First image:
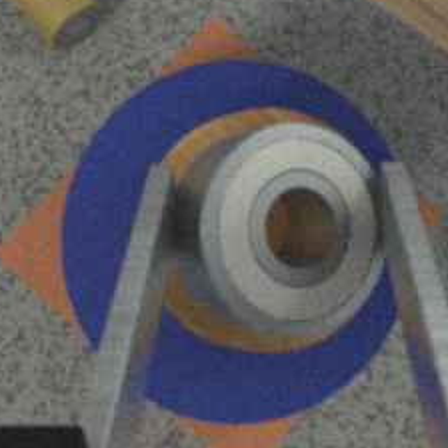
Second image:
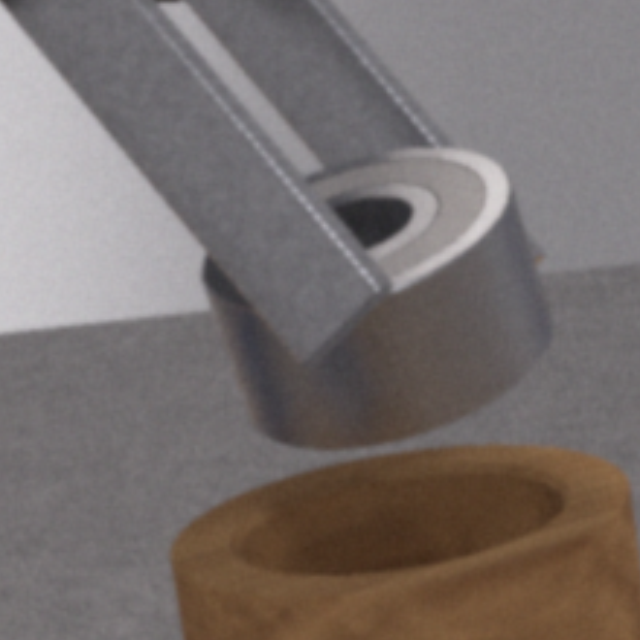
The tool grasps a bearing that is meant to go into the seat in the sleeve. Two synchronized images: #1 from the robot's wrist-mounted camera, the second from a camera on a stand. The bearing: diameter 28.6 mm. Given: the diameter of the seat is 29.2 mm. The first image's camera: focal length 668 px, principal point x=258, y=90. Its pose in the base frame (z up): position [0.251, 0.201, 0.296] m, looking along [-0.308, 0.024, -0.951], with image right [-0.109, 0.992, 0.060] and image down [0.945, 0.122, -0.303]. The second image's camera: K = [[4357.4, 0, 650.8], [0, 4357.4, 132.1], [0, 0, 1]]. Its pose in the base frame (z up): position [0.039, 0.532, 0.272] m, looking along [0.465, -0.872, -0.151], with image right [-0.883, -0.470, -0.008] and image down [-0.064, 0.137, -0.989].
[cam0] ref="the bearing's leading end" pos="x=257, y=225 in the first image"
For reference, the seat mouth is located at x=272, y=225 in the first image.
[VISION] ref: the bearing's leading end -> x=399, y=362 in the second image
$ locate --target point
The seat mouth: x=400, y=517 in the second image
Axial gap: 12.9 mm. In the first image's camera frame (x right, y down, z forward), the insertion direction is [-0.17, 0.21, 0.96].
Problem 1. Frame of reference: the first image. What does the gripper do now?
Swing the bearing's back end 15° to the left and 2° toward the top of the picture, pivoting on its leading end. Shift the bearing 4.8 mm to the right. Then push it straight in.
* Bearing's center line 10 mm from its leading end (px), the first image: x=287, y=226
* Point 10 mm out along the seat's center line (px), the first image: x=284, y=224
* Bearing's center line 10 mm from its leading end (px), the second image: x=368, y=267
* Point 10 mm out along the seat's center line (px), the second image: x=384, y=410
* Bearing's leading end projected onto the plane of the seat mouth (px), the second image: x=420, y=499
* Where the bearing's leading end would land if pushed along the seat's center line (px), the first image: x=245, y=226

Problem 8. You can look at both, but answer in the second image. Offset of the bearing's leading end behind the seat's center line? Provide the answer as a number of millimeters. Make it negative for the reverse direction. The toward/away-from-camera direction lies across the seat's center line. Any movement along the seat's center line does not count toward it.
4.4

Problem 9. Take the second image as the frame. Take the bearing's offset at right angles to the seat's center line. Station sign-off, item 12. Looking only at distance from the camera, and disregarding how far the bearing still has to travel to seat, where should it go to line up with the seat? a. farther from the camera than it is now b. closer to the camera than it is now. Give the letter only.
b
